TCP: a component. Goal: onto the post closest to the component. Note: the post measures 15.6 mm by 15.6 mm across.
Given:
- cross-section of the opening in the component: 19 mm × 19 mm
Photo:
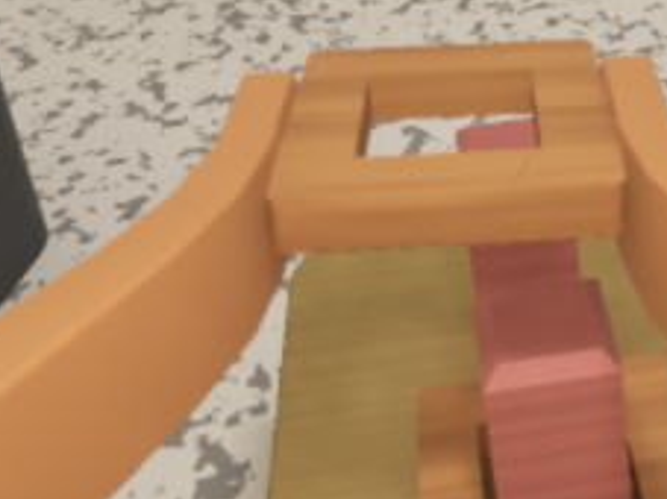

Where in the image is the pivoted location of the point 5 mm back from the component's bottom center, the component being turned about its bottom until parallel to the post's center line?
[446, 119]
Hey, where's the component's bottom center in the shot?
[451, 157]
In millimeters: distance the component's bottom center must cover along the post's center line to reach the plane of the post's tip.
21.1 mm
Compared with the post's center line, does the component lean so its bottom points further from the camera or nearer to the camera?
nearer
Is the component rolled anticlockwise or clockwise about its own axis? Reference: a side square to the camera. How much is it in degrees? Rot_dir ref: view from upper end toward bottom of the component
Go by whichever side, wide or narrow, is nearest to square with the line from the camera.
clockwise, 2°
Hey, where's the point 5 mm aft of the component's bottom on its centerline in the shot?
[449, 117]
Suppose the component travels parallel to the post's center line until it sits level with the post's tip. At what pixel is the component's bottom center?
[471, 306]
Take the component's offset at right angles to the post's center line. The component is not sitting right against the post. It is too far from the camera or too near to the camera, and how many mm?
Too far from the camera, by 3.9 mm.
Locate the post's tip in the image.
[542, 319]
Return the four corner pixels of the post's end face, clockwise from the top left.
[488, 293], [584, 279], [600, 348], [497, 363]
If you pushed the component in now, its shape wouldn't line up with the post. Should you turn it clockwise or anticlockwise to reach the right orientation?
Turn it anticlockwise.
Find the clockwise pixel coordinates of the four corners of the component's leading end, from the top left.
[313, 94], [591, 81], [627, 237], [269, 256]
